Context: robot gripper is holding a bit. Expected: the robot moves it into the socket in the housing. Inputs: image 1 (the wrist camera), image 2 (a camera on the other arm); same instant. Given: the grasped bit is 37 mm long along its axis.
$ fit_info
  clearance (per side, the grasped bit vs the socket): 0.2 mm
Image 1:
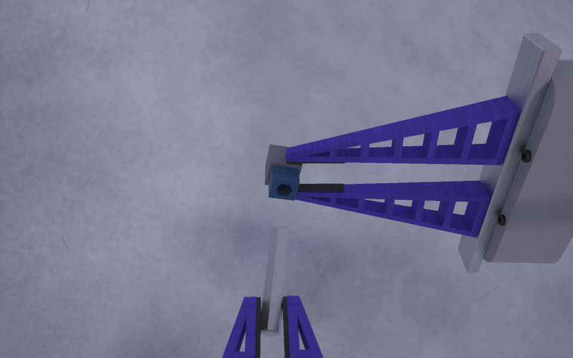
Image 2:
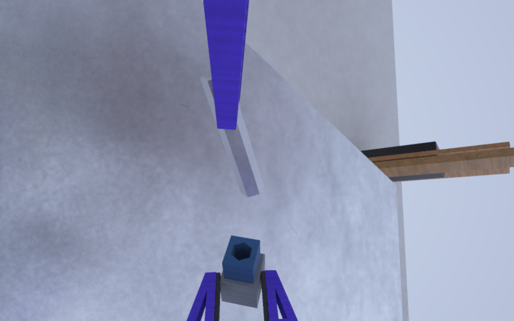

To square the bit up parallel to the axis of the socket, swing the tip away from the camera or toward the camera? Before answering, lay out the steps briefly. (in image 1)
Tip at [280, 230]
30 mm back along its center line: [272, 311]
If it were straight, that would be at [283, 301]
The difference has a component of 12.5 px away from the camera
At about 1.78 px/mm, that's 12.5 / 1.78 = 7.0 mm
Its back end leans asin(7.0 / 30) = 13° that way, so its tip points toward the camera
Final answer: Away
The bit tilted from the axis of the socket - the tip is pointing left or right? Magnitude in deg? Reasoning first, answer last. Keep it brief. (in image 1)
Tip at [280, 230]
30 mm back along its center line: [272, 311]
If it were straight, that would be at [283, 301]
The difference has a component of 12.1 px left
At about 3.15 px/mm, that's 12.1 / 3.15 = 3.8 mm
Its back end leans asin(3.8 / 30) = 7° that way, so its tip points right
Final answer: 7° right
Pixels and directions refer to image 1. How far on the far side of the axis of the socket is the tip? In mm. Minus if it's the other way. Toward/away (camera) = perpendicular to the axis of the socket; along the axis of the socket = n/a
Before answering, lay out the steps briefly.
Image 1: tip at [280, 230], socket at [284, 190]
Image 2: tip at [252, 190], socket at [241, 251]
Let g be the gap along the axis, d the offset away from image 1's camera, and s the offset to the right in image 1
s ≈ -2.2 mm
In image 1 it looks 14.7 mm out along the axis: 0.66 g + 0.75 d + 0.01 s = 14.7
In image 2 it looks 4.5 mm across the axis (right is positive): -1.0 d - 0.07 s = 4.5
Solving: g = 27.2 mm, d = -4.3 mm
Final answer: -4.3
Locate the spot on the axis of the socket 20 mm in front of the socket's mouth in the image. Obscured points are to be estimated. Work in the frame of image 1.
[285, 223]
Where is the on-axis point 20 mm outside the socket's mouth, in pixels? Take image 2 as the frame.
[239, 212]
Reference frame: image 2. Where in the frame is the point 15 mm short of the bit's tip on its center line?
[239, 148]
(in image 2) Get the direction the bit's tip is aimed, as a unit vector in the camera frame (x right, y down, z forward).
[0.25, 0.81, 0.53]
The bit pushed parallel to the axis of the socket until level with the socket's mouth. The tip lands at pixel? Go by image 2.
[254, 245]
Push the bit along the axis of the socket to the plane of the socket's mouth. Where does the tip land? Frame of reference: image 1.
[278, 182]
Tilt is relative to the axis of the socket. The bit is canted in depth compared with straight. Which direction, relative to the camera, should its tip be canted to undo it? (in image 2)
Away from the camera
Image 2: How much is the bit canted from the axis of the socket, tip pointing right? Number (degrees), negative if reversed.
13
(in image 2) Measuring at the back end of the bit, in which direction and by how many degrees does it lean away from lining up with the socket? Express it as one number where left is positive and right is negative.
+13°
